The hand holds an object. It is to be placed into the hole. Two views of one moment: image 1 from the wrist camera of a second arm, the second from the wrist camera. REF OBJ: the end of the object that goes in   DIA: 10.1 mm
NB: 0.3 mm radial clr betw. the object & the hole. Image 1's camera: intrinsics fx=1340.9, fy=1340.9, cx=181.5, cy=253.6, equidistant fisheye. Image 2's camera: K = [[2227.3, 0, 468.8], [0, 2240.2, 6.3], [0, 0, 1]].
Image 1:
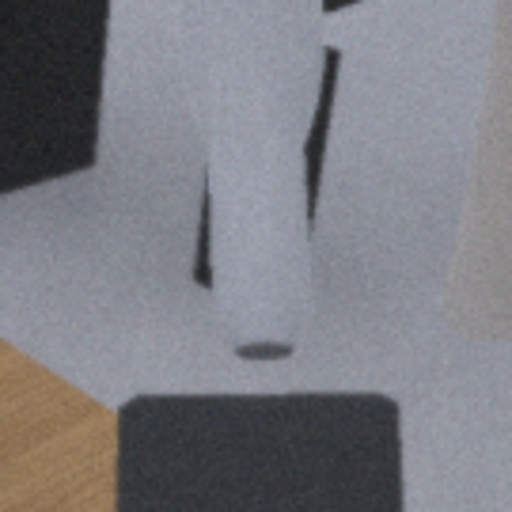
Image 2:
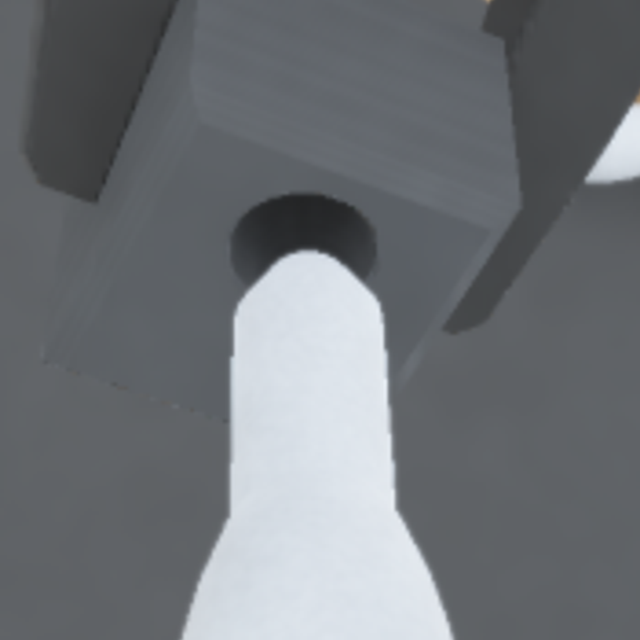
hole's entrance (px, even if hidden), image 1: (258, 417)
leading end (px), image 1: (264, 351)
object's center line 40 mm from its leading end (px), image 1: (249, 9)
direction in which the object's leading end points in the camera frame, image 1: [0.01, 0.92, -0.39]
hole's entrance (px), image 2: (302, 254)
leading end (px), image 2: (307, 285)
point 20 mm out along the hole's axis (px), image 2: (298, 456)
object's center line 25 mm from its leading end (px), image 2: (314, 558)
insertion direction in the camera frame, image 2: [-0.05, -0.56, 0.83]
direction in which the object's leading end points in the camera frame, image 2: [-0.08, -0.55, 0.83]
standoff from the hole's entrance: 6.1 mm
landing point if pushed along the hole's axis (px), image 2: (308, 228)
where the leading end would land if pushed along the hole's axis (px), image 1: (265, 410)
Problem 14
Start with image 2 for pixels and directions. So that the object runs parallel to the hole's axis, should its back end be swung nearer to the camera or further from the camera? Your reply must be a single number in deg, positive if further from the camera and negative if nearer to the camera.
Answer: 1
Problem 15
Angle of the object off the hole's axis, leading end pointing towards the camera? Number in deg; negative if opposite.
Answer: -1
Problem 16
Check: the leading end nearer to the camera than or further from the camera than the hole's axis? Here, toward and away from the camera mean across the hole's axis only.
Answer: nearer
